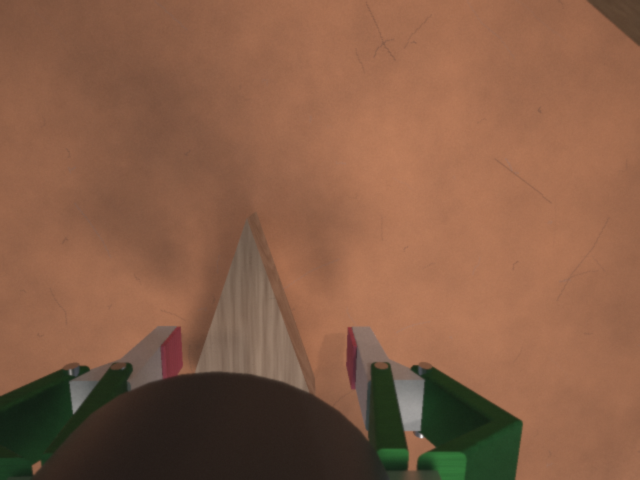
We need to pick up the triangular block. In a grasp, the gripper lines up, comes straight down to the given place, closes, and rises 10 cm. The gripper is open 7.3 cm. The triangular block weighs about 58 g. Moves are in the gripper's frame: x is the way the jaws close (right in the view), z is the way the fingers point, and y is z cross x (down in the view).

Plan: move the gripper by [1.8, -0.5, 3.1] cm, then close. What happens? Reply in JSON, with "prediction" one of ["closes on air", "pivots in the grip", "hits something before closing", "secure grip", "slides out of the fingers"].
{"prediction": "hits something before closing"}

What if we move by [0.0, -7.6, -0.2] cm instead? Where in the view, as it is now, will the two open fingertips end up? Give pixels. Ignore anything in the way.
[171, 171] and [353, 175]
